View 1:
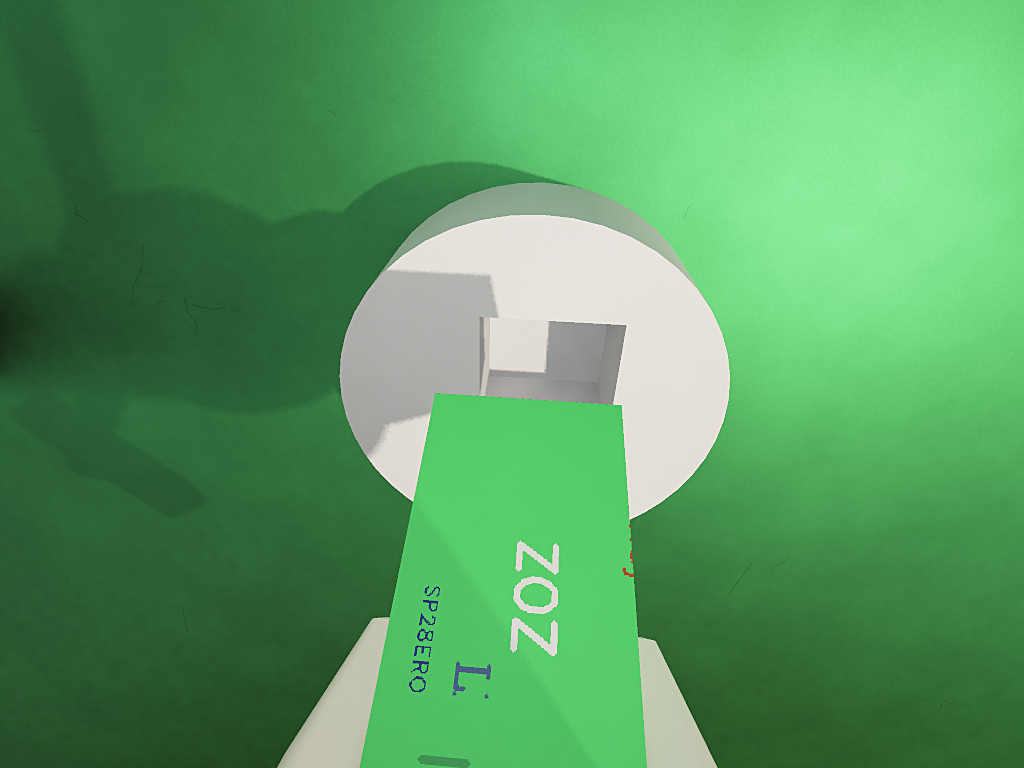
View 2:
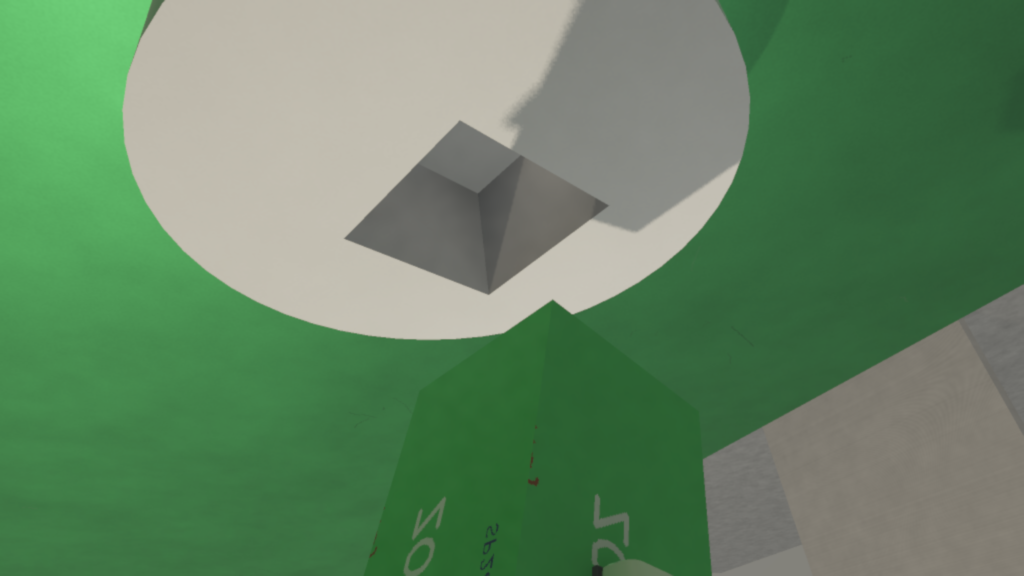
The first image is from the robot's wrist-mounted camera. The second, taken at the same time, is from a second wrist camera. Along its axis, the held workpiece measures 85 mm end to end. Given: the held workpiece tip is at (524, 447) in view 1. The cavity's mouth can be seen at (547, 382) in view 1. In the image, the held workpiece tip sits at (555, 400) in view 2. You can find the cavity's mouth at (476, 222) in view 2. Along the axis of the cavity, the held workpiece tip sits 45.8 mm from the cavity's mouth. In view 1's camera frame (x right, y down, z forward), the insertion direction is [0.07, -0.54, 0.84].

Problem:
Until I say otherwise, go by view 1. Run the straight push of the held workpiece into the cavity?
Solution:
Not yet. Swing the held workpiece's tail end 19° to the near side, pivoting on its tip. Shift the held workpiece 5.8 mm right and 10.7 mm to the far side. Then guide it straight in.
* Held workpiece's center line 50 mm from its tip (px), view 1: (509, 681)
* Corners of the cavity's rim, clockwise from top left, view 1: (479, 317), (626, 325), (607, 440), (479, 432)
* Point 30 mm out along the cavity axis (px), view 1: (547, 441)
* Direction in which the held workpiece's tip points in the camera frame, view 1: [0.08, -0.79, 0.61]
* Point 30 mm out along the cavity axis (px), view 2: (488, 332)
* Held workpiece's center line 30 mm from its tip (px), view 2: (538, 542)
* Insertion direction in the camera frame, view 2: [-0.11, -0.82, 0.56]
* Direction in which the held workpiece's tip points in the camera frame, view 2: [0.14, -0.67, 0.73]
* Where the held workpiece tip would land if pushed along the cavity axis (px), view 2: (527, 224)
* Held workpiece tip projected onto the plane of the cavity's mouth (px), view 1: (529, 353)
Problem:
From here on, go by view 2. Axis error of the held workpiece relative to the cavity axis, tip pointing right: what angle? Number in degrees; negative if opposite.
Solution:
13
